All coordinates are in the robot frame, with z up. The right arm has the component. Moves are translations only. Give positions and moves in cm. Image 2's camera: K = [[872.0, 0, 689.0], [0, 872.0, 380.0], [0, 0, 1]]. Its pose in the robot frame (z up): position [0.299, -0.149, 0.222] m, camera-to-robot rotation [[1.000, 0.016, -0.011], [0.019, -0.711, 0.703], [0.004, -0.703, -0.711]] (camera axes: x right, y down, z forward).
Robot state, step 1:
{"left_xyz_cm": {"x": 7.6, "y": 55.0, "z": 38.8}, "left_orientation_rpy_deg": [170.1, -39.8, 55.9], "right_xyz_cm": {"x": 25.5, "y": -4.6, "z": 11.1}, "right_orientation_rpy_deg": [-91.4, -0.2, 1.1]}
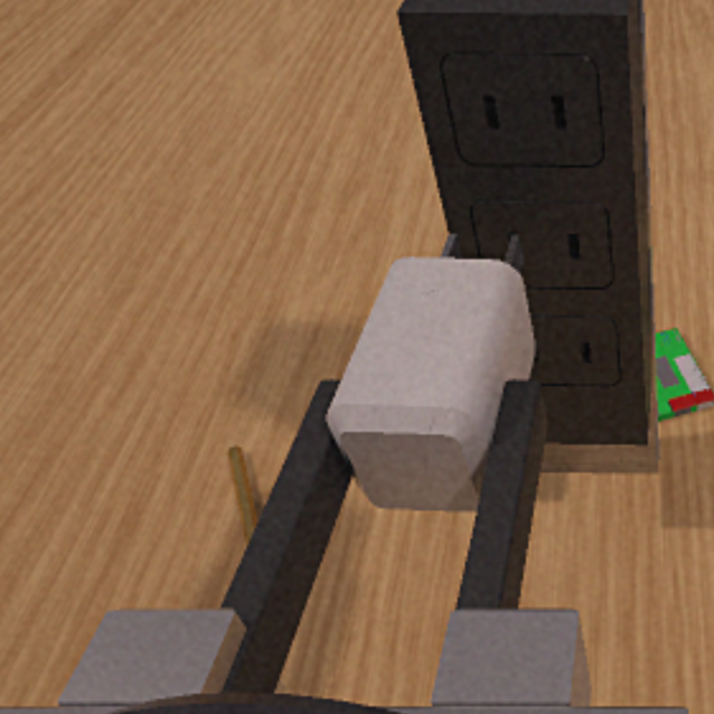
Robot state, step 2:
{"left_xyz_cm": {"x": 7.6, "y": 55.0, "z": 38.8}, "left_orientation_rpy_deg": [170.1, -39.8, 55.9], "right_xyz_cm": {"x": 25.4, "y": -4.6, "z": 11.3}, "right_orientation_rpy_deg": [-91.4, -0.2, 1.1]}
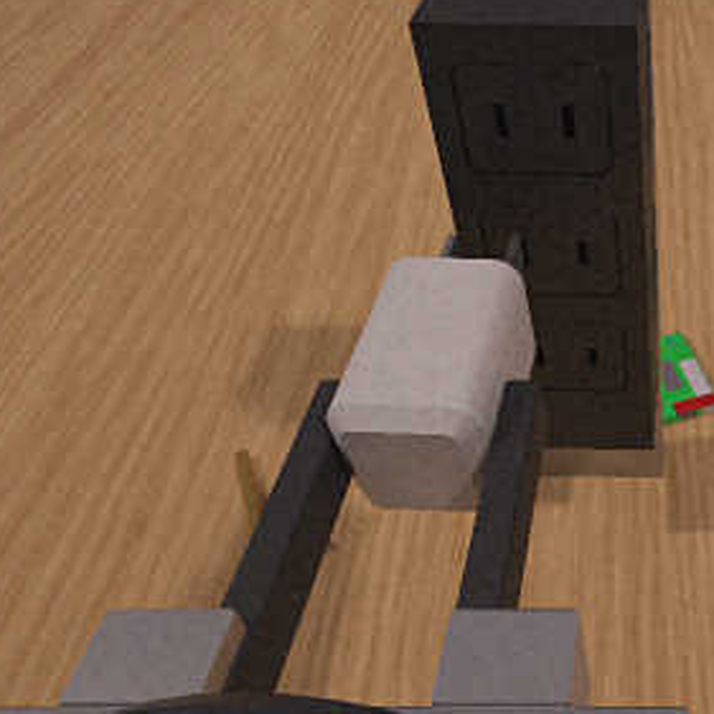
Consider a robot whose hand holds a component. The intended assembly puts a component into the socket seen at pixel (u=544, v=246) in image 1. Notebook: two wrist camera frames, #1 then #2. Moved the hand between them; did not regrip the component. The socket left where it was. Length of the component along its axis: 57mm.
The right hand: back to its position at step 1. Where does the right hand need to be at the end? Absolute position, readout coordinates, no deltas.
{"x": 25.5, "y": -4.6, "z": 11.1}
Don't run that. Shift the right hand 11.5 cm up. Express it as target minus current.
{"x": 0.0, "y": 0.0, "z": 11.5}
